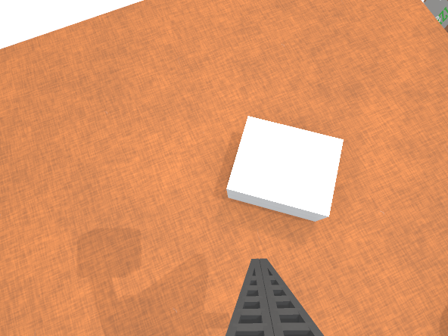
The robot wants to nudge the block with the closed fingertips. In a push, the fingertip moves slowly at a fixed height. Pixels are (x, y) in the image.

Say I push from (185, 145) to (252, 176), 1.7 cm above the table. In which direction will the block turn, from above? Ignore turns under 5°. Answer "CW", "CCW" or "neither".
CCW
